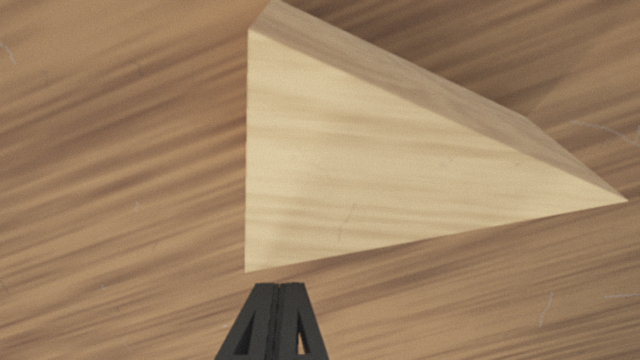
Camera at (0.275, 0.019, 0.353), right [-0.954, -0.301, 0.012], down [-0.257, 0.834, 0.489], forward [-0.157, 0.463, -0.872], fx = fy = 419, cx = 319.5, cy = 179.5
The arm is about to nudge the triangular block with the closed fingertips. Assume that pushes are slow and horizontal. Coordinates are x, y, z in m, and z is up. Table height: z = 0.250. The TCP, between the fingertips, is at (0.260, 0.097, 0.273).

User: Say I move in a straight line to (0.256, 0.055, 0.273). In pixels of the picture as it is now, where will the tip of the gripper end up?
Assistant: (348, 160)

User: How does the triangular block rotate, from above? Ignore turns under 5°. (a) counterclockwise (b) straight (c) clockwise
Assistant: c
